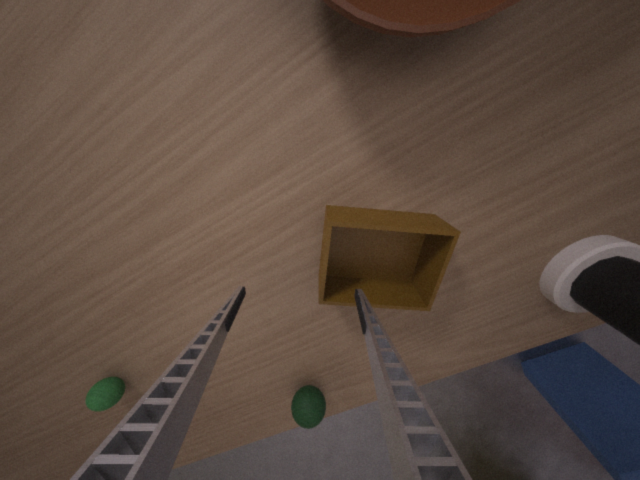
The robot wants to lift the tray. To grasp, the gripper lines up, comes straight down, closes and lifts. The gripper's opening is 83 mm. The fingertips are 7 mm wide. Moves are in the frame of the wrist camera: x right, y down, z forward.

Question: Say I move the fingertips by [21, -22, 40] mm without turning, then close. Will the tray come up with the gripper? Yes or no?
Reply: Yes

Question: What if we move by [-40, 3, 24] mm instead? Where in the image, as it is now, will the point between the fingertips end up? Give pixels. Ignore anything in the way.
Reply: [257, 287]

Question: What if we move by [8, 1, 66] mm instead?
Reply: [313, 277]
